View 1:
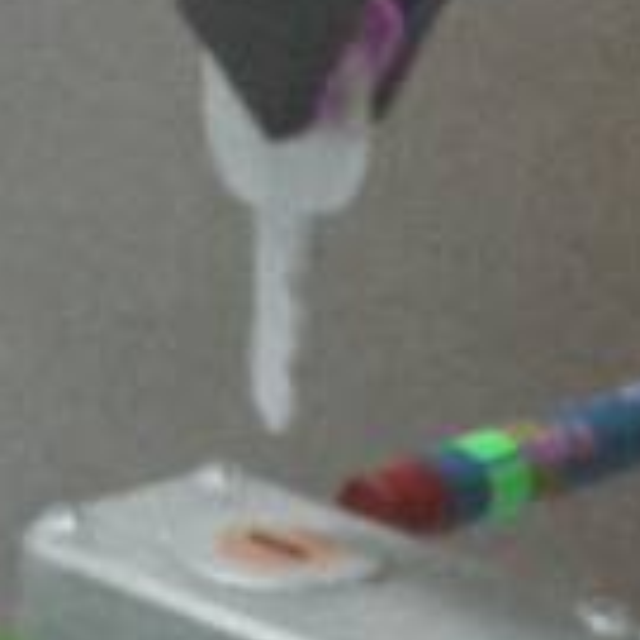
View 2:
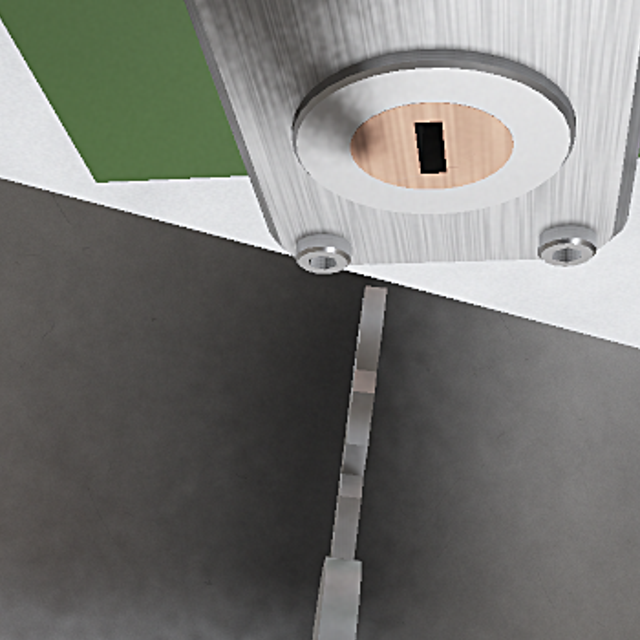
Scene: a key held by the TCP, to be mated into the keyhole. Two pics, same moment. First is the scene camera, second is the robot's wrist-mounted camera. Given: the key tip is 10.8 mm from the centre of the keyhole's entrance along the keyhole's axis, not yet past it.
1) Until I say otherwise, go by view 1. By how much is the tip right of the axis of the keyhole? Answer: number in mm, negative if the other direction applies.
0.0

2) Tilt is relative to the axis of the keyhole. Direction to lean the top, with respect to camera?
Toward the camera.

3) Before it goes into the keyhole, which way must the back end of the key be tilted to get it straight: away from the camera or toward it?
The back end must be tilted 7.4° toward the camera.

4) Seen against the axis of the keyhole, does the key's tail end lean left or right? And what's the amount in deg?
1.1° left

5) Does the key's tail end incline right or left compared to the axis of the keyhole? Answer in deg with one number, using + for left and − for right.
1.1

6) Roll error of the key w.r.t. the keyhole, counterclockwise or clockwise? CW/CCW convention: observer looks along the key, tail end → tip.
clockwise

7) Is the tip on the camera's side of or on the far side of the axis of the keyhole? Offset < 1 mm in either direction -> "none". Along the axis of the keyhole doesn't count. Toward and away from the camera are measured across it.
far side

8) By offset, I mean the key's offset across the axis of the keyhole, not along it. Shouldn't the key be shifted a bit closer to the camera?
Yes
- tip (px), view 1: [282, 430]
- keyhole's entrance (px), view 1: [278, 546]
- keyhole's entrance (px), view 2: [431, 148]
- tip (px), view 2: [375, 291]
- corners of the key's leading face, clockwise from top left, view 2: [365, 285], [386, 288], [384, 296], [363, 294]
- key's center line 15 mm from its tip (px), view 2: [353, 462]
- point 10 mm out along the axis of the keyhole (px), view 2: [425, 259]
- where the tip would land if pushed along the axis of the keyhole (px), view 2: [381, 175]
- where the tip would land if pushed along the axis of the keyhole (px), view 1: [279, 526]
